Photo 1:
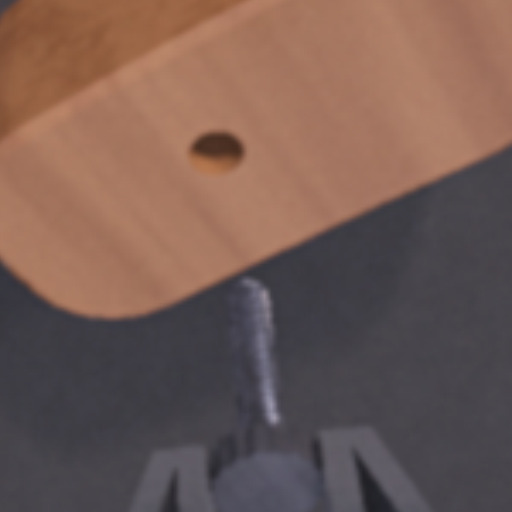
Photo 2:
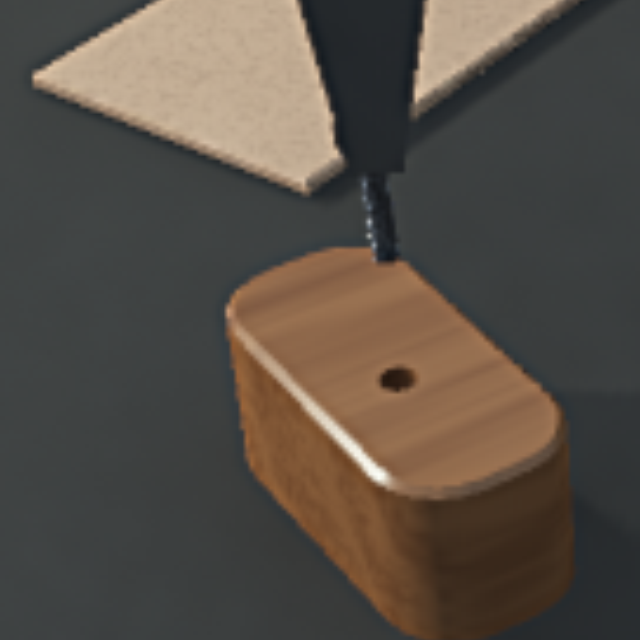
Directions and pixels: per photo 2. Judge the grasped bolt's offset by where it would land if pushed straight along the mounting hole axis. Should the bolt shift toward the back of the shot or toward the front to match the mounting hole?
Toward the front
